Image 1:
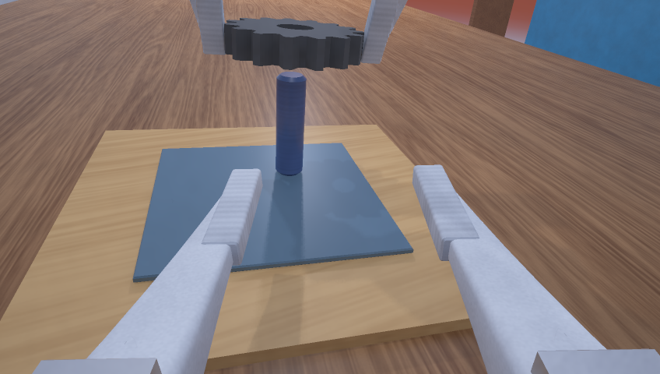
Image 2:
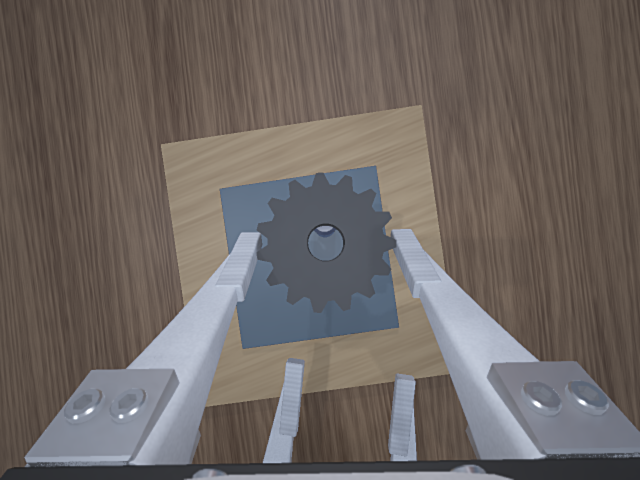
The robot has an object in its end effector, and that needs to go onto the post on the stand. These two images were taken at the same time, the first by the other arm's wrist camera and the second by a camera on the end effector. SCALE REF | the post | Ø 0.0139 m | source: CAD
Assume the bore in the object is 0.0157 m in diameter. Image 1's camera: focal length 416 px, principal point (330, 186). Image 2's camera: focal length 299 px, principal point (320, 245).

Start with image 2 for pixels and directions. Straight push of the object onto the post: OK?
Not yet. Move the object 10.9 mm toward the top of the picture. Then push it straight on.
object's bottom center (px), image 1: (294, 55)
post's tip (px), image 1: (291, 74)
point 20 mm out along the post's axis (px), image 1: (292, 28)
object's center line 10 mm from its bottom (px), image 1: (295, 30)
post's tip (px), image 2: (324, 220)
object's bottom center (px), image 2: (325, 243)
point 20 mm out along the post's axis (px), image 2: (324, 217)
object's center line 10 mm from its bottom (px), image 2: (325, 242)
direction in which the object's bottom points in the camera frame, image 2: [0.01, 0.02, 1.00]
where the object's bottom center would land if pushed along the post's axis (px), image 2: (325, 243)
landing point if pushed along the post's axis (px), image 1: (293, 80)
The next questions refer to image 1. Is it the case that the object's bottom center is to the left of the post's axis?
no
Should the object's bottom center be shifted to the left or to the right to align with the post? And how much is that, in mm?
1.0 mm left
